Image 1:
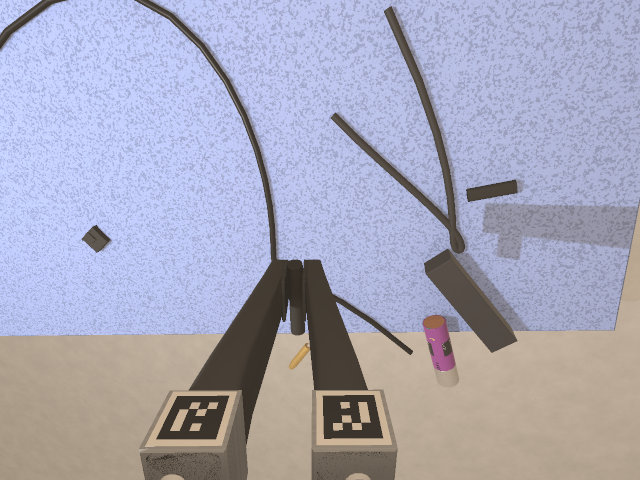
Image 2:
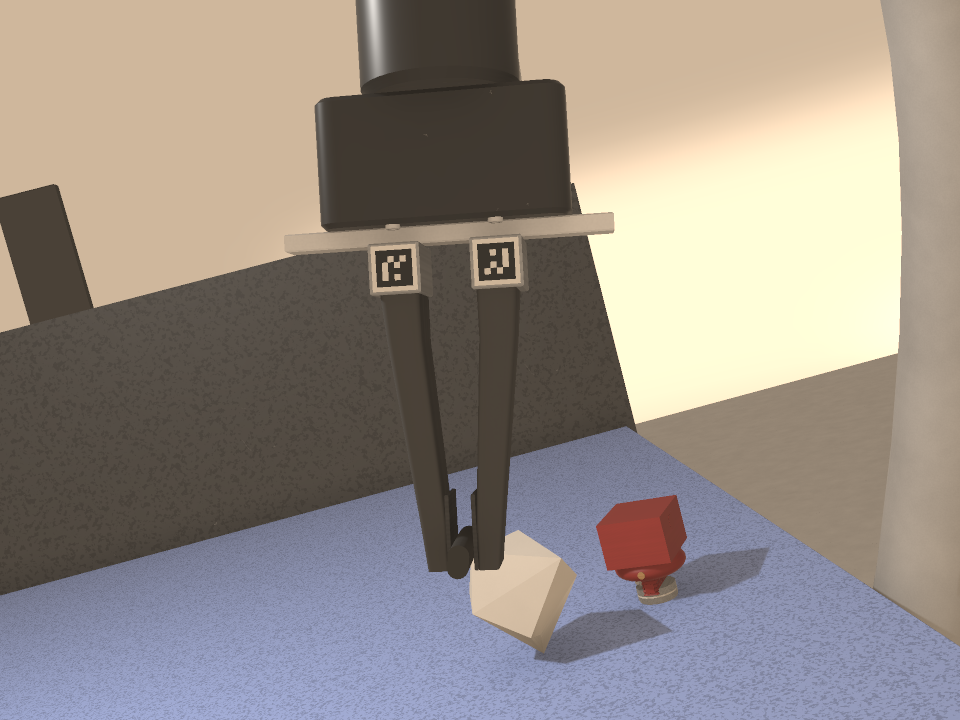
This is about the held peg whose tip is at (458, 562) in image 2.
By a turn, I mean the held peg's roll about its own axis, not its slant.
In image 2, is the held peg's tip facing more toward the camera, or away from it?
Toward

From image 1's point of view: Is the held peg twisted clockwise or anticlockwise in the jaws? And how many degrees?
Anticlockwise, 8 degrees
